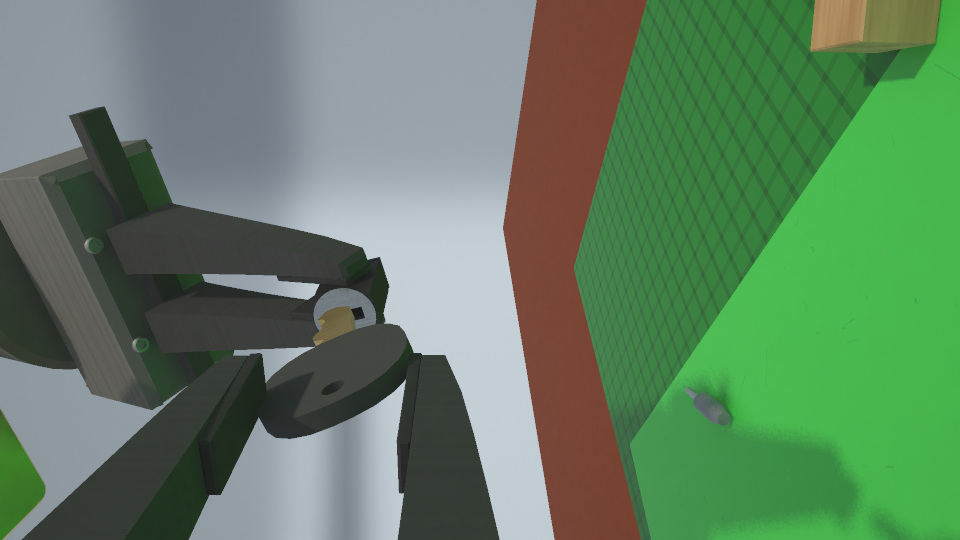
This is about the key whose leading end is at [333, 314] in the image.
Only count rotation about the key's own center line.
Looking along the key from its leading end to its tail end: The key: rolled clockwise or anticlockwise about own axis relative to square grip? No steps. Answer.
Clockwise

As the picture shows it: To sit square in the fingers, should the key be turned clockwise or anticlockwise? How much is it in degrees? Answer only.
22° clockwise

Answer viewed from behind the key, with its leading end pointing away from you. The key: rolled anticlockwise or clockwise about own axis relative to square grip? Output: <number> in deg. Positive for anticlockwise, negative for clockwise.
+22

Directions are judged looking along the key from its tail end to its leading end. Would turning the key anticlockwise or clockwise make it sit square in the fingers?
Clockwise
